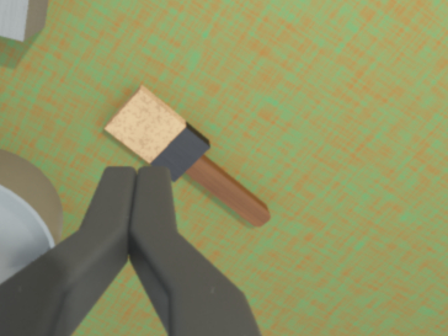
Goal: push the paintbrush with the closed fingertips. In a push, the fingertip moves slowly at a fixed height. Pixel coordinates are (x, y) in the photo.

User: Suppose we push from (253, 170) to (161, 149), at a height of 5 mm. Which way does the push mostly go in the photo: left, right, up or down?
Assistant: left

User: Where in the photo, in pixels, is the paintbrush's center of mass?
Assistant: (186, 156)

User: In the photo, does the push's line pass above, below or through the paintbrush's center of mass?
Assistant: Through it

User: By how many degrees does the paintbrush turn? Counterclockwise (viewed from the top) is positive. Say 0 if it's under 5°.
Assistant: 0
